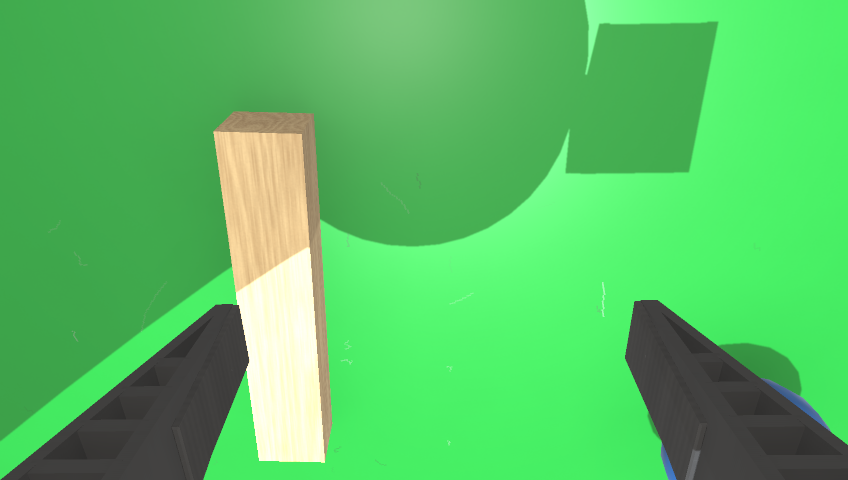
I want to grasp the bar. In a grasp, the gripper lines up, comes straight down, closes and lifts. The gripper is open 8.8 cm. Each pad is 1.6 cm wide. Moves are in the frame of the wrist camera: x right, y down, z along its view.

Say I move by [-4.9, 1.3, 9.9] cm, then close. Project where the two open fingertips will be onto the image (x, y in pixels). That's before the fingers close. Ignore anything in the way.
[192, 327] and [417, 325]

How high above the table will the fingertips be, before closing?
0.9 cm

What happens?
It's held firmly, and lifts cleanly.
